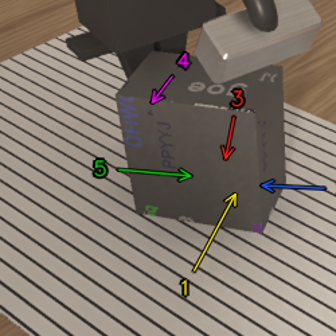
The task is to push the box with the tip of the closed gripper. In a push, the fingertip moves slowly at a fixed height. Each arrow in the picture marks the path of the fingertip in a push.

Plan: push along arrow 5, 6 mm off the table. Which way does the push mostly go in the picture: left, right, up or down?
right

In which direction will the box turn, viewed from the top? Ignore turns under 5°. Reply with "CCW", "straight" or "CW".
CW
